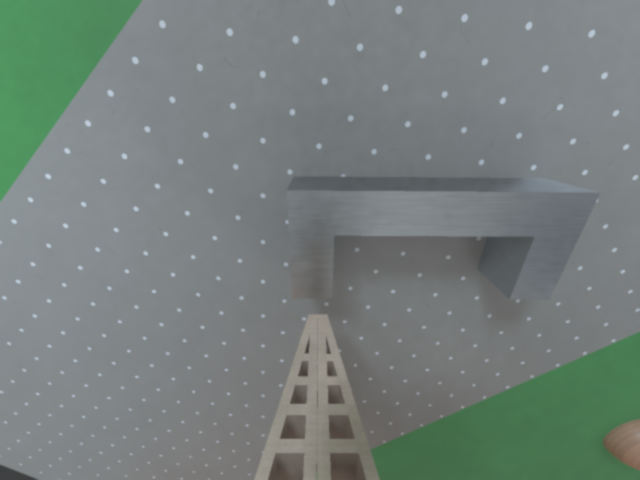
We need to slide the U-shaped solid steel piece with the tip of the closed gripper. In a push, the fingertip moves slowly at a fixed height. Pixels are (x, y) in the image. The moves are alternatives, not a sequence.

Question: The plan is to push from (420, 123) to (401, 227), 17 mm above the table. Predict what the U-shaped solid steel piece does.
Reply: It slides, and turns counterclockwise by about 10° (seen from above).

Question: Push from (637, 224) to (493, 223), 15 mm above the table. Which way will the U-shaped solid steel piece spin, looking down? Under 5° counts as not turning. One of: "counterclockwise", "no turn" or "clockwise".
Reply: no turn

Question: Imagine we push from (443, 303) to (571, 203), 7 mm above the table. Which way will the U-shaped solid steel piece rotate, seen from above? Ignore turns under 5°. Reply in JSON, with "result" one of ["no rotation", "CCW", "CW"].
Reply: {"result": "CCW"}
